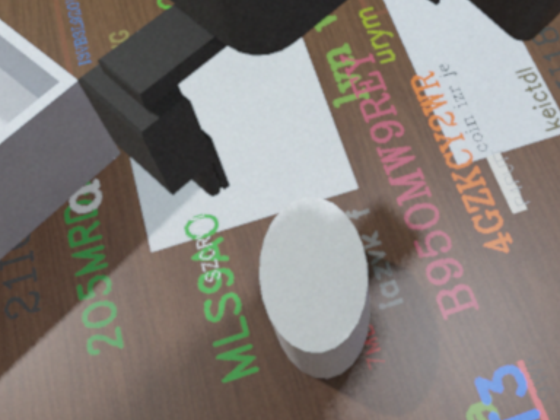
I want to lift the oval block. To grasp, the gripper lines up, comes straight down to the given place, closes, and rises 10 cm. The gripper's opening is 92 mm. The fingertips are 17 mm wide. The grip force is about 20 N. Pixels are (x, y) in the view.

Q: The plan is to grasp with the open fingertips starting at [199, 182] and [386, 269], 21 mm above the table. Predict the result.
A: It slips out as the fingers close.
